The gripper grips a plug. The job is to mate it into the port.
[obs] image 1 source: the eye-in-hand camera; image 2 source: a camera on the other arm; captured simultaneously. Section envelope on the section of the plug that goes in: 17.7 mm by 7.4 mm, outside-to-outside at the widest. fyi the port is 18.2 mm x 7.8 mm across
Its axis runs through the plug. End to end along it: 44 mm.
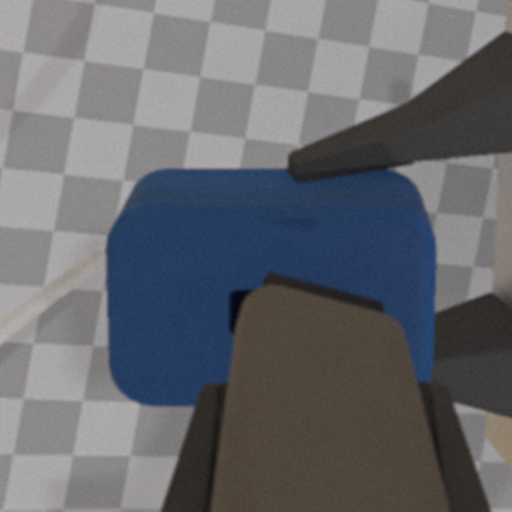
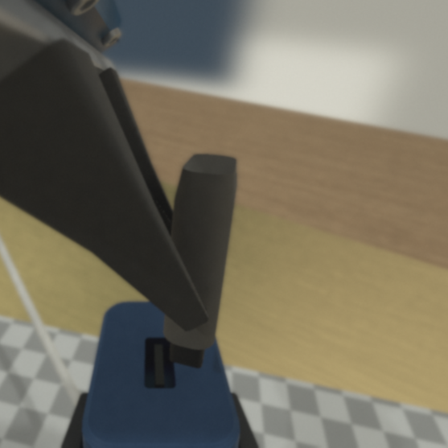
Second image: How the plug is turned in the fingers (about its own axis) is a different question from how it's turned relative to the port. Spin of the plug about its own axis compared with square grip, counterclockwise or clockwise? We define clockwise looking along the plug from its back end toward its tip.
Clockwise
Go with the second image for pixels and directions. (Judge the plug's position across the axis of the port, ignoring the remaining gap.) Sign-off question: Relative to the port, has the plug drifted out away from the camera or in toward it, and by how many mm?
In toward the camera, 4.3 mm
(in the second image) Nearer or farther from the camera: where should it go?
farther
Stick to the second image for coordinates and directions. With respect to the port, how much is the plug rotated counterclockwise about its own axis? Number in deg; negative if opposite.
-16
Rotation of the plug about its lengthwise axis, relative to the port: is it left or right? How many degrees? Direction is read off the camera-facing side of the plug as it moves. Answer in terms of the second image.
Left, 16 degrees
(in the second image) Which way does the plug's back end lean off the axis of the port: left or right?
Right
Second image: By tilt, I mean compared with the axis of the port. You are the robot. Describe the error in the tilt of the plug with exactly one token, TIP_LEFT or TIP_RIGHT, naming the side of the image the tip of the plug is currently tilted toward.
TIP_LEFT
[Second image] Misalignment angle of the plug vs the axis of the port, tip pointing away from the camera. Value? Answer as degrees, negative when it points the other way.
1
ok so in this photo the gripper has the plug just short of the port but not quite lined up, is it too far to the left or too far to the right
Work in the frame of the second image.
too far to the right
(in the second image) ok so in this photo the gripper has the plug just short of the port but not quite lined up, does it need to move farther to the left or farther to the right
farther to the left
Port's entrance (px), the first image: (286, 312)
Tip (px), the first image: (319, 309)
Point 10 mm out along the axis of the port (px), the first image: (284, 352)
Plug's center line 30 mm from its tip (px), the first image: (327, 461)
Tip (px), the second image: (191, 339)
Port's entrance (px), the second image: (159, 360)
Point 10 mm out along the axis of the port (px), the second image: (159, 329)
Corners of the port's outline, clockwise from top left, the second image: (144, 337), (171, 337), (176, 388), (144, 388)
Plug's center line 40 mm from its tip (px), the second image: (209, 181)
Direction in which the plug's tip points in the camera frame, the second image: [-0.05, 0.94, 0.34]
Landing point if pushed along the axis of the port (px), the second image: (189, 375)
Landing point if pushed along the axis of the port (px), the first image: (318, 268)
